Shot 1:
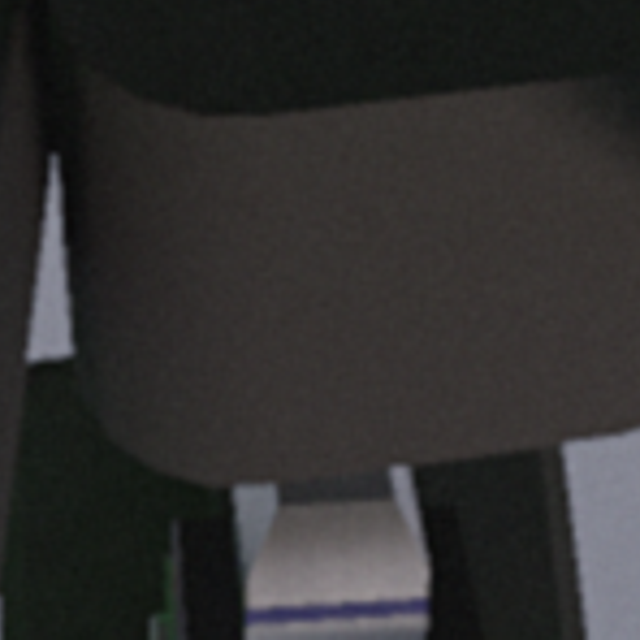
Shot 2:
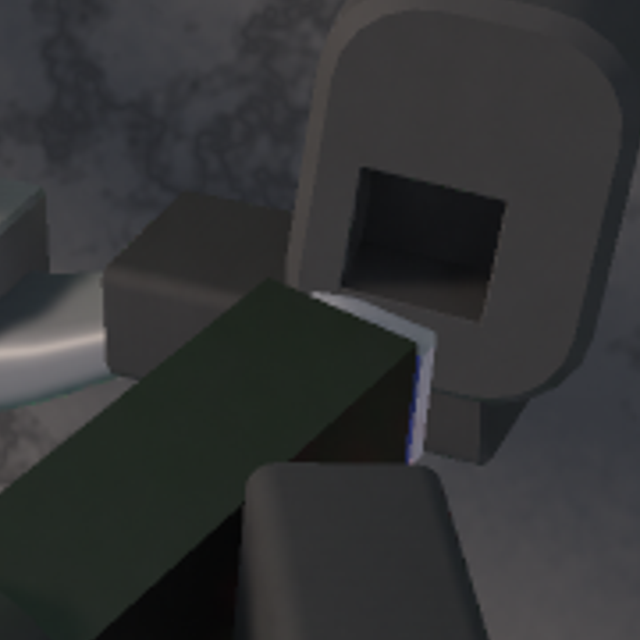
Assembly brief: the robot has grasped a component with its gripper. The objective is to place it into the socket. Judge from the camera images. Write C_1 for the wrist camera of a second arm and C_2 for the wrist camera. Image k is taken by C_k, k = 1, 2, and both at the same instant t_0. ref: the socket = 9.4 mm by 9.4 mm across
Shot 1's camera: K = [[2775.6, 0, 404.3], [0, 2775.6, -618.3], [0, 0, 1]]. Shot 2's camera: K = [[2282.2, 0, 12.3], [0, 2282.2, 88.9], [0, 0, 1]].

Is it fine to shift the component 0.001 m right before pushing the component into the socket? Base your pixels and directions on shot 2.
Not yet. That move goes the wrong way. Tilt the component's back end 19° right and 7° toward the camera, pivoting on its leading end. Roll it 3° clockwise, as seen from its back end. Move the component 0.001 m left. Then push it straight in.
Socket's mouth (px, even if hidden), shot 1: [336, 308]
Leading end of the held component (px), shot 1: [330, 464]
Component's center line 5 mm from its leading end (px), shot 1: [327, 553]
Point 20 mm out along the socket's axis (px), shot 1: [330, 562]
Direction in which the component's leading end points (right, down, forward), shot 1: [0.04, -0.96, -0.28]
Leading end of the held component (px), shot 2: [391, 352]
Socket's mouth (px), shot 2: [421, 246]
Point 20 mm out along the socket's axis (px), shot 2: [357, 417]
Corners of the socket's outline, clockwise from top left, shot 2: [362, 167], [506, 202], [480, 324], [340, 288]
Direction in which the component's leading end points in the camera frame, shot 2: [0.63, -0.39, 0.67]
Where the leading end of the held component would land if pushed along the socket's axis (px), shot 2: [430, 248]
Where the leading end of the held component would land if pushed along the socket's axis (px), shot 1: [334, 297]
